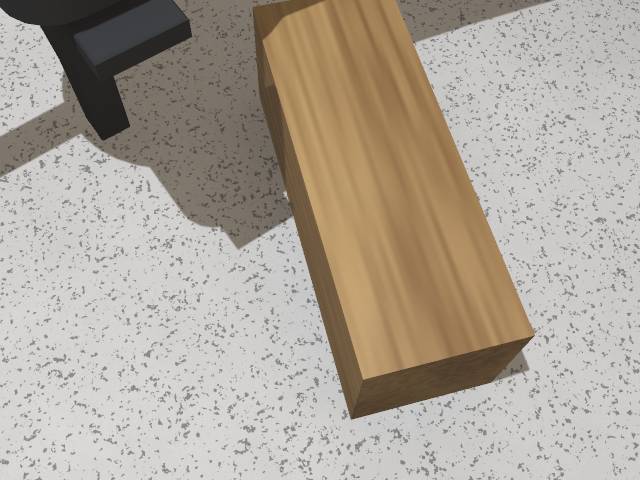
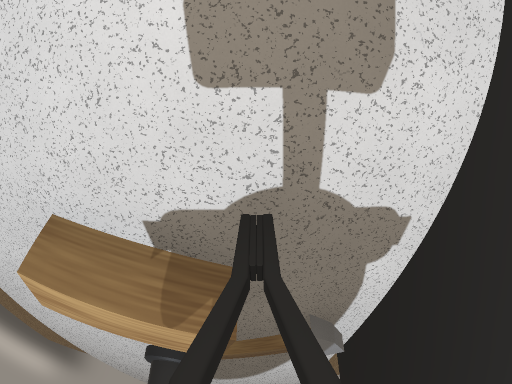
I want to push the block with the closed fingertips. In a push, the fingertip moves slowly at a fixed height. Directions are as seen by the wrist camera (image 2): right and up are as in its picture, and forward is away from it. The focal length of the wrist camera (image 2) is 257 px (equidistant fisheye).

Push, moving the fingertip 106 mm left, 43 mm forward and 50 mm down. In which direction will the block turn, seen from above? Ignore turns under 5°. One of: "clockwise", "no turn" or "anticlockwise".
anticlockwise

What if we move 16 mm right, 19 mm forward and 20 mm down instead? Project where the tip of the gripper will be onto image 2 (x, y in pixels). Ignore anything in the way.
(288, 256)

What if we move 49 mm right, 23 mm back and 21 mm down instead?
(383, 282)

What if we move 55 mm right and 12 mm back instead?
(388, 224)
